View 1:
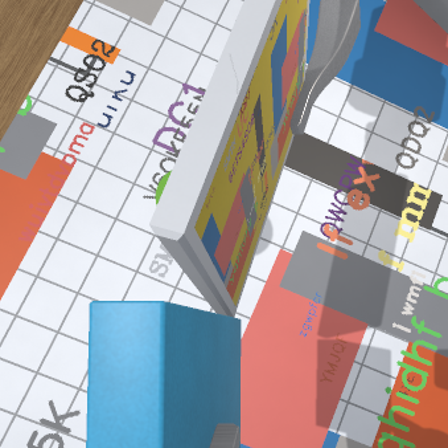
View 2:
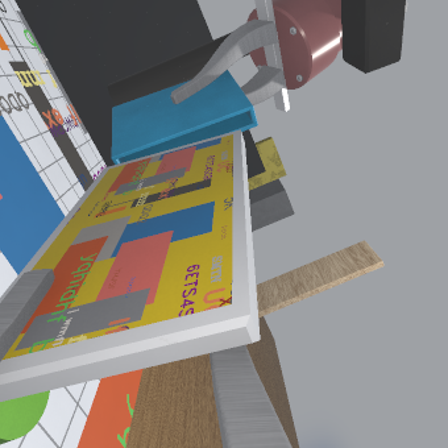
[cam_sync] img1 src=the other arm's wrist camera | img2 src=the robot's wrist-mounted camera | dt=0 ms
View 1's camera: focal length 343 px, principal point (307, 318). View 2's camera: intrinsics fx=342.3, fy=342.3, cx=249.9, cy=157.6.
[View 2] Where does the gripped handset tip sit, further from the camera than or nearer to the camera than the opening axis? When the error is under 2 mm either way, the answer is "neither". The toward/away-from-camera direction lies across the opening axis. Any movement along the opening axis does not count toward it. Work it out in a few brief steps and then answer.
View 2: tip at (174, 154), opening at (188, 141)
View 1: tip at (204, 290), opening at (194, 313)
Let g be the gap along the axis, d the offset away from view 2's camera, and s the offset to the right in view 2
s ≈ -8.3 mm
In view 2 it looks 4.5 mm out along the axis: 0.54 g + 0.84 d + 0.03 s = 4.5
In view 1 it looks 7.3 mm out along the axis: 1.0 g - 0.02 d + 0.05 s = 7.3
Solving: g = 7.7 mm, d = 0.7 mm
=> neither
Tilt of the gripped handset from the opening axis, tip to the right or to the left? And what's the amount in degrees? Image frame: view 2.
13° right
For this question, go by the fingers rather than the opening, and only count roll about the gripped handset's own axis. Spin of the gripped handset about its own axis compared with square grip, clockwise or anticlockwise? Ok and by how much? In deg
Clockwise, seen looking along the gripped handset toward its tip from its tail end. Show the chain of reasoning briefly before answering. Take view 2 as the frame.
Across its tip, its midline runs from (111, 172) to (240, 136)
Square in the fingers, that would run from (105, 156) to (243, 153)
So it's rolled about 15° anticlockwise
=> 15° anticlockwise
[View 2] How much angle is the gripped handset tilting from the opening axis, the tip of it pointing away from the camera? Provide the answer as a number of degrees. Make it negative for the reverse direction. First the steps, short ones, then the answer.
Tip at (174, 154)
50 mm back along its center line: (153, 207)
If it were straight, that would be at (191, 224)
The difference has a component of 22.2 px nearer to the camera
At about 1.88 px/mm, that's 22.2 / 1.88 = 11.8 mm
Its tail end leans asin(11.8 / 50) = 14° that way, so its tip points further from the camera
=> 14
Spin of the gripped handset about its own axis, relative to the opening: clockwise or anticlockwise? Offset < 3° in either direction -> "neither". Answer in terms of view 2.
neither
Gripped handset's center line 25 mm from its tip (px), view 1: (229, 220)
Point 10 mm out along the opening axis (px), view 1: (195, 278)
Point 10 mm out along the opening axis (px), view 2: (191, 151)
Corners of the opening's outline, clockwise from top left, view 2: (117, 159), (250, 111), (253, 124), (125, 171)
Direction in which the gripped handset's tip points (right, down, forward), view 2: [-0.04, -0.40, 0.91]
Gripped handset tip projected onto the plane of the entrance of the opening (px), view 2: (172, 146)
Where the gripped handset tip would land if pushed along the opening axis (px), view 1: (203, 315)
